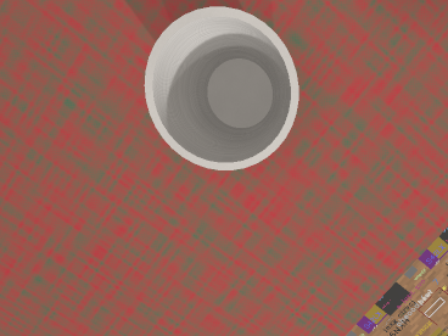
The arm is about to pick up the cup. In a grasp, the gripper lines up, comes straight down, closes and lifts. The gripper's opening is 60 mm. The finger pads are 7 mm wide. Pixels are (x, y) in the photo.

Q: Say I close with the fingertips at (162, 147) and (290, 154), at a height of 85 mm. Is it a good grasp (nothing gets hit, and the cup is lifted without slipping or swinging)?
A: No.
